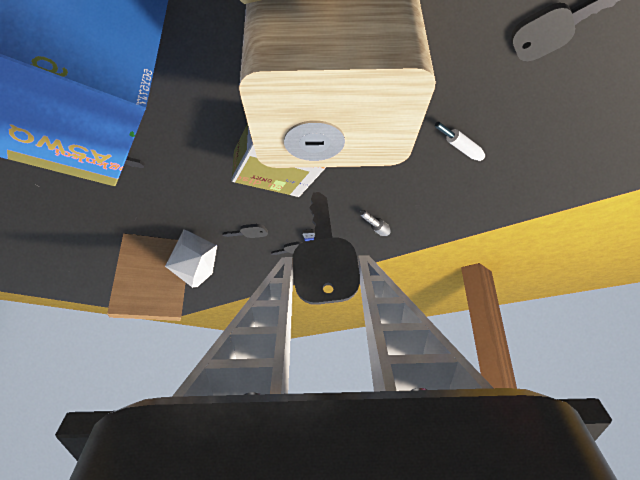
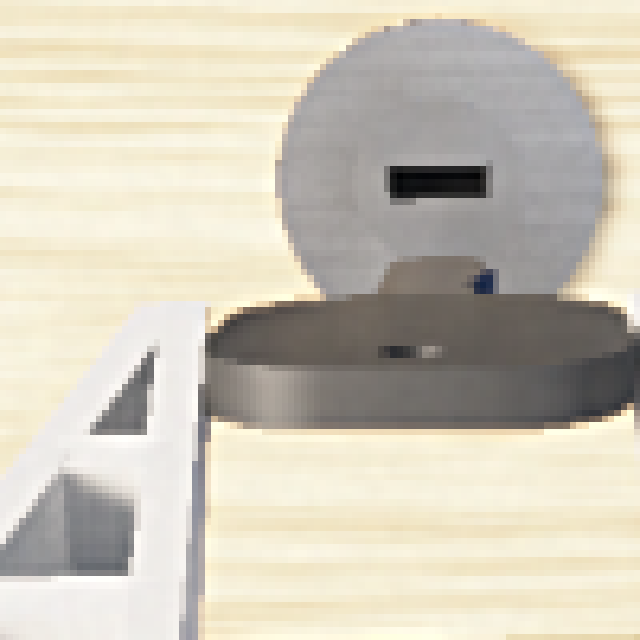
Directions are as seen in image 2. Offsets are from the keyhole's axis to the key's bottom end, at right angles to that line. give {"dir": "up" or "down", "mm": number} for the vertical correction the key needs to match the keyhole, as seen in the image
{"dir": "up", "mm": 3.2}
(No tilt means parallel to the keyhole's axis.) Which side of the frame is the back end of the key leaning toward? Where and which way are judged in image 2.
Left
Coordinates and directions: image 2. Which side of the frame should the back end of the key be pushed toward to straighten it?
Right
